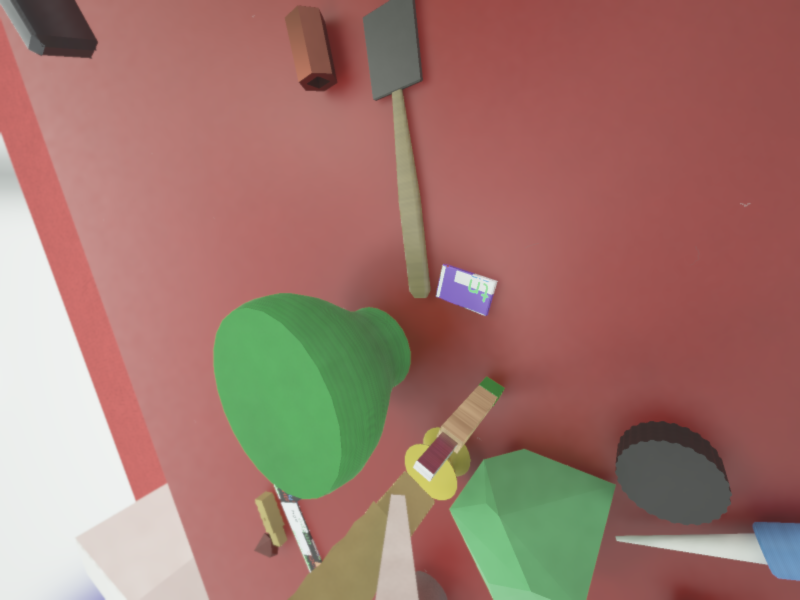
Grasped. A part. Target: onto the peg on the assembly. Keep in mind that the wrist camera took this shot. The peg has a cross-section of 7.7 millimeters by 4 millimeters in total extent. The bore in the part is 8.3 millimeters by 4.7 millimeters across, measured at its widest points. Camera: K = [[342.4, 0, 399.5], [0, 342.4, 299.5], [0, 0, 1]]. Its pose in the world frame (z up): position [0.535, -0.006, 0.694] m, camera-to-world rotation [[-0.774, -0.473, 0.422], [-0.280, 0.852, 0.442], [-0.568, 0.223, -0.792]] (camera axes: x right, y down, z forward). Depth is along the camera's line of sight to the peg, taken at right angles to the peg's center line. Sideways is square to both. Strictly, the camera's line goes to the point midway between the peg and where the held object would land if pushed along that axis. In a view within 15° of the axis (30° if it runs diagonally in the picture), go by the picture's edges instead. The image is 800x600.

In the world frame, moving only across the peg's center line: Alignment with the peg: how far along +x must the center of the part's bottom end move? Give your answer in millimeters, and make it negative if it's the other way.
+3
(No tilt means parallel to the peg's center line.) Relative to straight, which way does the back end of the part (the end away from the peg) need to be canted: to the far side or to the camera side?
Camera side
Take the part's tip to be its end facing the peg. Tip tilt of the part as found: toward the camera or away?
As found, the tip is tilted 5° toward the camera.
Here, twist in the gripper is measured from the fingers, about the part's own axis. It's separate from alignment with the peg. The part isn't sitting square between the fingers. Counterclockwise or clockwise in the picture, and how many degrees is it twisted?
Clockwise, 24°
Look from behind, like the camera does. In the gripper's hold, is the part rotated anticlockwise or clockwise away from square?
It's rotated clockwise by 24 degrees.
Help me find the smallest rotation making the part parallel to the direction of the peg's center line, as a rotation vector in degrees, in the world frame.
[5, 0, 0]
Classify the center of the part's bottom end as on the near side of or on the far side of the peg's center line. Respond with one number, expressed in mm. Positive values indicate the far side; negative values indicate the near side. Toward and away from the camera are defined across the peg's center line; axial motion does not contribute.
-5
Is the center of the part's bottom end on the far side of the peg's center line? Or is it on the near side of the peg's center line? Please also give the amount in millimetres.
5 mm to the near side
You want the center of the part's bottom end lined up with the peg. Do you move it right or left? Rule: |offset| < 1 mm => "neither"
left
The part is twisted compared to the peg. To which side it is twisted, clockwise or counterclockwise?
Clockwise
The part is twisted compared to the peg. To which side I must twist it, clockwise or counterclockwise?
Counterclockwise
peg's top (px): [423, 471]
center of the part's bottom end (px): [415, 491]
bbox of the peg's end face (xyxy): [413, 460, 433, 481]
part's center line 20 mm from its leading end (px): [376, 540]
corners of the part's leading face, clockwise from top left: [405, 469], [436, 501], [424, 513], [396, 483]
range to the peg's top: 14.2 cm
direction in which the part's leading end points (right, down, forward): [0.59, -0.29, 0.75]
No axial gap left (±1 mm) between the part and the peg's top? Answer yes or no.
no
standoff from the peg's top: 12 mm
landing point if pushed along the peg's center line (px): [433, 469]
